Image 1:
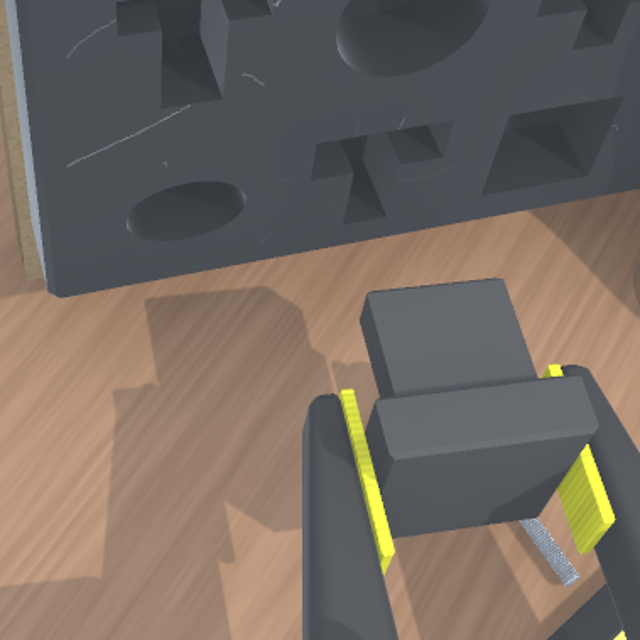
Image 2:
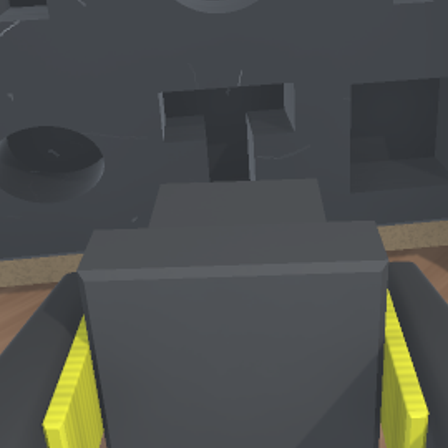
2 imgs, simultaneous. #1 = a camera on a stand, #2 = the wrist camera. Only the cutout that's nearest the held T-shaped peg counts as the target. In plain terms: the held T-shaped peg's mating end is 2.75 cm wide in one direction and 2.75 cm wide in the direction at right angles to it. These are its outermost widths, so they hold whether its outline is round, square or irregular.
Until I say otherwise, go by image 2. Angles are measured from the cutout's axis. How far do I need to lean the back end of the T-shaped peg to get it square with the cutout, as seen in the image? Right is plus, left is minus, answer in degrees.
6°
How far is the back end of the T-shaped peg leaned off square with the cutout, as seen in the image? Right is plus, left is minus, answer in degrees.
-6°
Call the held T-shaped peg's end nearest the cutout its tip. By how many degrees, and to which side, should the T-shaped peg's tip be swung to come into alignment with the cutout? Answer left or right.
6 degrees, left
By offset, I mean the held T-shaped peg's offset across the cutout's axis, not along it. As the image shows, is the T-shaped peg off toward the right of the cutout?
No
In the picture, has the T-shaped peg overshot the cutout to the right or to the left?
It has overshot to the left.
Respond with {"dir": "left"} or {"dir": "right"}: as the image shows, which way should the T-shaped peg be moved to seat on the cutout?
{"dir": "right"}
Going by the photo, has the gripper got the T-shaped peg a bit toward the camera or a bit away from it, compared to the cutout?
A bit away from the camera, 5.9 mm.
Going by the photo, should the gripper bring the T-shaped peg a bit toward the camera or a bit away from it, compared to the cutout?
A bit toward the camera, 5.9 mm.
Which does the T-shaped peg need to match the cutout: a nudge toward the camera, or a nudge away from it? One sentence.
It needs a nudge toward the camera.
